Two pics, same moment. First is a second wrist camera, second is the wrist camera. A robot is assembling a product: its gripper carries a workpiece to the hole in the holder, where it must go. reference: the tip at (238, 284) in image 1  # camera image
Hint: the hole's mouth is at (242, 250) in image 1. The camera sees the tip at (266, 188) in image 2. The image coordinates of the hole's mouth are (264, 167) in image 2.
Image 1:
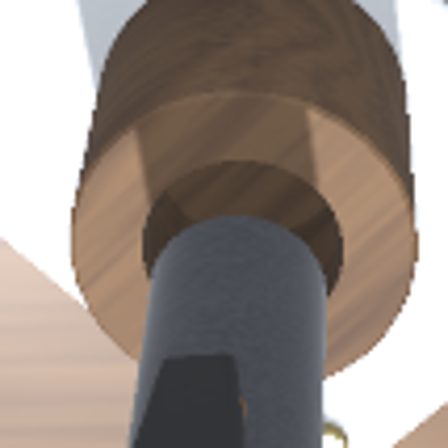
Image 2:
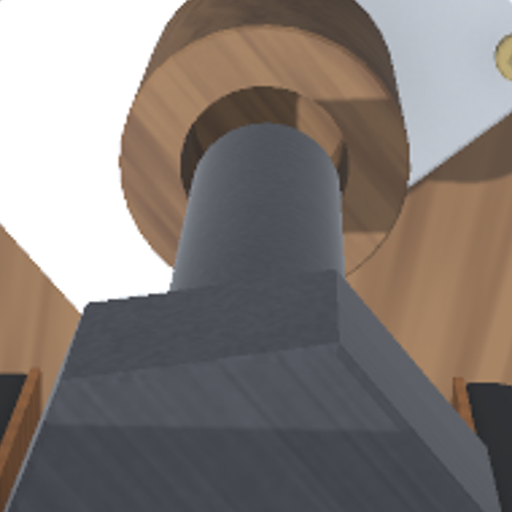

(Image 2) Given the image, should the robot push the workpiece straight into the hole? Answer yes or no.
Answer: Yes. It's lined up and straight, so guide it straight in.
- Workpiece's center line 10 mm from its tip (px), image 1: (233, 351)
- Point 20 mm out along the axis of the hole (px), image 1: (232, 384)
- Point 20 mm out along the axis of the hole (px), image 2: (257, 246)
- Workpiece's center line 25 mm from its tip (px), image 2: (257, 301)
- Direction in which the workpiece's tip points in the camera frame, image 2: [-0.01, -0.22, 0.98]
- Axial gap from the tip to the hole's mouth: 6 mm
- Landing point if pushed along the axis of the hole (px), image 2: (268, 166)
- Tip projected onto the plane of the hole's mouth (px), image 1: (241, 246)
